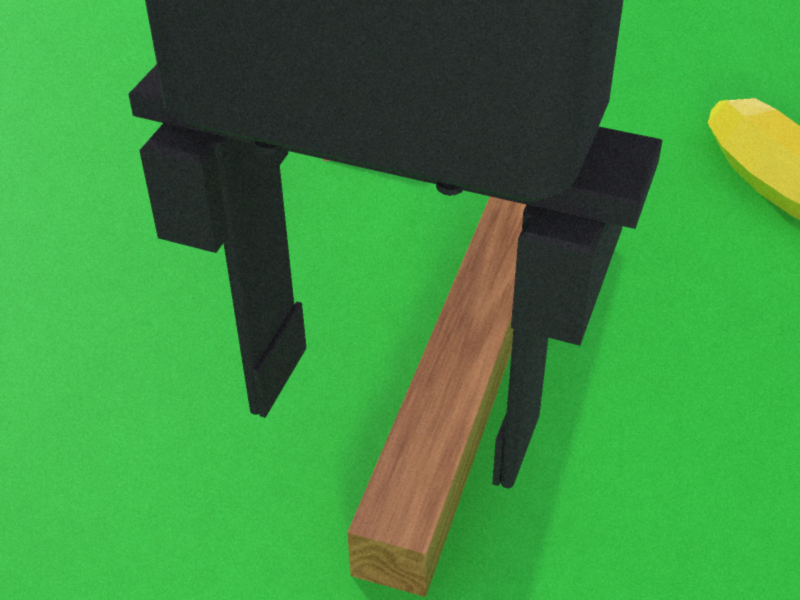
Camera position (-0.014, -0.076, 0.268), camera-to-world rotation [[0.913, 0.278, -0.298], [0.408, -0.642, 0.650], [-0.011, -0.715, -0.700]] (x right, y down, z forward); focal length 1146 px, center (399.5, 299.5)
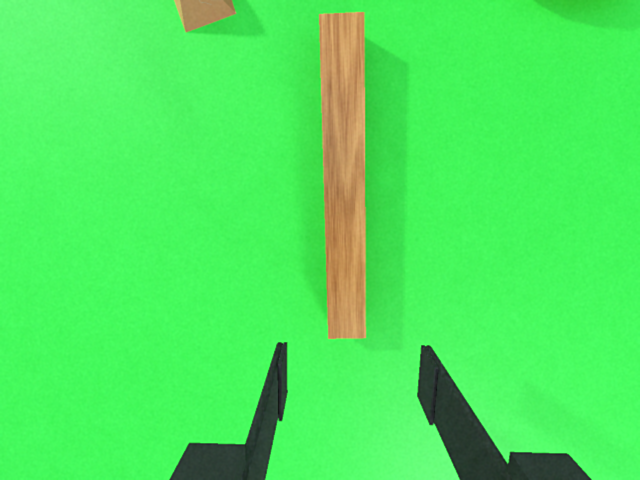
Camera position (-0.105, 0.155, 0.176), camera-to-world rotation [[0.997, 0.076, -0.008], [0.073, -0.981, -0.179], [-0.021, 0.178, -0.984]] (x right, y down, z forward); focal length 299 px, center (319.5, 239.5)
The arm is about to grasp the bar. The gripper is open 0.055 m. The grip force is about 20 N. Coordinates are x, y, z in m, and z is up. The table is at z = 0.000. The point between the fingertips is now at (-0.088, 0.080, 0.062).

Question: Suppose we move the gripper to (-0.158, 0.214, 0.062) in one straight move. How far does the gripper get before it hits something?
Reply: All the way

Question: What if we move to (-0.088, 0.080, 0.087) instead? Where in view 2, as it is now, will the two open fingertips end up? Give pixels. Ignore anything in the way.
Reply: (278, 411) and (441, 416)

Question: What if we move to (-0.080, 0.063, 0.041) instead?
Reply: (307, 375) and (418, 377)

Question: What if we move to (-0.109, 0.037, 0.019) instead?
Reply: (257, 389) and (350, 391)

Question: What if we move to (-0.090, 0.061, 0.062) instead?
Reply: (280, 407) and (407, 411)

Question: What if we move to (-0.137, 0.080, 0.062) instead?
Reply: (170, 358) and (300, 361)

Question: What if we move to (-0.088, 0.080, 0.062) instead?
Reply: (287, 367) and (418, 371)

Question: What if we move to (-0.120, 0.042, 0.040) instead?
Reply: (226, 404) and (333, 407)
